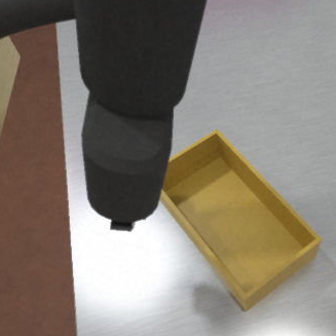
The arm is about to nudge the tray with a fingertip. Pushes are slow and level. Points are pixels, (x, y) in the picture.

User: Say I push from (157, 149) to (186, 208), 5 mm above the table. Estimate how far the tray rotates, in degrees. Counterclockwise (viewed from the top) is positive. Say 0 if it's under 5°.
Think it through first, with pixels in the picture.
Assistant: In the picture, it goes mostly down.
The center of mass is at (231, 218). Projected to the push's height, it's at (232, 222).
The push's line passes left of the center of mass.
Pushing down, left of the center of mass, turns it counterclockwise.
Answer: 13
